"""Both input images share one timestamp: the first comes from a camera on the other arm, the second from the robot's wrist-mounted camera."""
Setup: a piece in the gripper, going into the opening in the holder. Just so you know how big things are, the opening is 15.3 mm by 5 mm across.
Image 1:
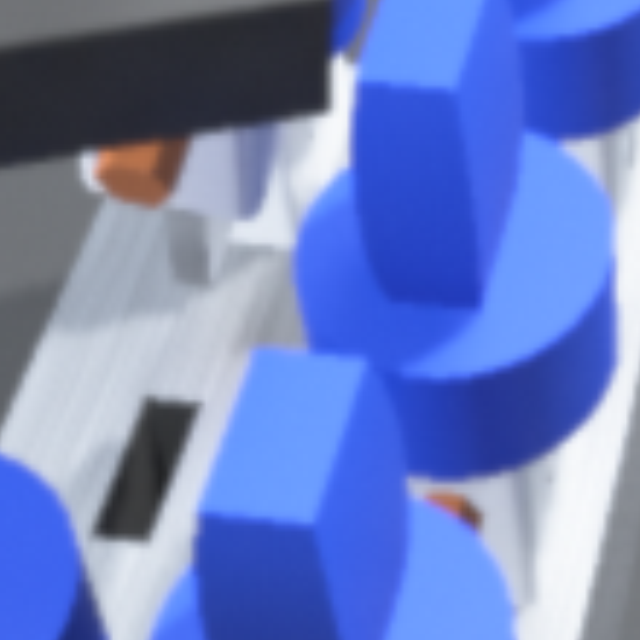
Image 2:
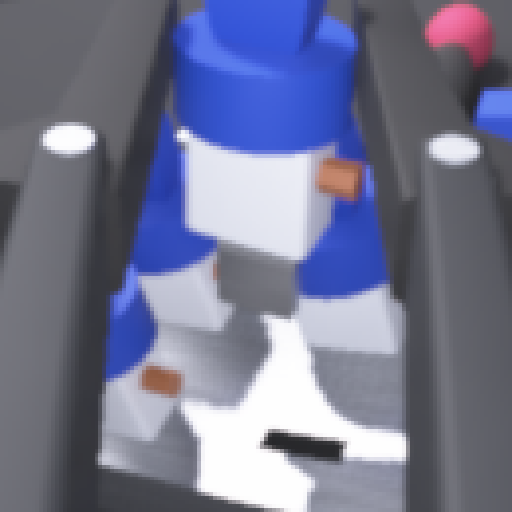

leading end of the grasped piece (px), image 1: (216, 217)
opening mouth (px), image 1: (147, 468)
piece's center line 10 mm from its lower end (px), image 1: (210, 149)
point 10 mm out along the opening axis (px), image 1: (125, 392)
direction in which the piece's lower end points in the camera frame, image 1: [-0.15, 0.48, 0.86]
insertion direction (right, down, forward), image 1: [-0.01, 0.68, 0.74]
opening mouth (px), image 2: (302, 445)
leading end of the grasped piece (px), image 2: (257, 306)
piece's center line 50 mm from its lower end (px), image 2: (264, 33)
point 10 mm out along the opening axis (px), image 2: (289, 411)
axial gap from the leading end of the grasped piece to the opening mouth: 26.5 mm
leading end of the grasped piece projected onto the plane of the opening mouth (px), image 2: (292, 403)
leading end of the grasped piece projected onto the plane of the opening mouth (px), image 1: (264, 431)
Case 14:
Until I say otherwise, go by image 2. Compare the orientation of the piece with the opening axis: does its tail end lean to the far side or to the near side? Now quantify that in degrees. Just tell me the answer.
far side, 1°
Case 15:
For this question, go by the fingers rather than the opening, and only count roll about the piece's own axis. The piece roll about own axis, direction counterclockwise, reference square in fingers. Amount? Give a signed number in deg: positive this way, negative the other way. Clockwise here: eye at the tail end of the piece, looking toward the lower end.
-24
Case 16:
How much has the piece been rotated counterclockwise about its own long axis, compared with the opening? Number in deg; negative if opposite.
-1
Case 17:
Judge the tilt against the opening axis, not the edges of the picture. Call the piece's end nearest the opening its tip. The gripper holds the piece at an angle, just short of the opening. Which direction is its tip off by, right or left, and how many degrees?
Left, 15 degrees
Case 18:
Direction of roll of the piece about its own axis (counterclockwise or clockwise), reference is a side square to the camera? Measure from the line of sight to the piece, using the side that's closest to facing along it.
clockwise
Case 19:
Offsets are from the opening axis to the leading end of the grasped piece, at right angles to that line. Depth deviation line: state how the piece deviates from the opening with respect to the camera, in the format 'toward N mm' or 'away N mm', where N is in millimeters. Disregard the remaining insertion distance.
away 10.3 mm
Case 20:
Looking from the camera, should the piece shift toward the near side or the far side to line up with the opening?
Near side
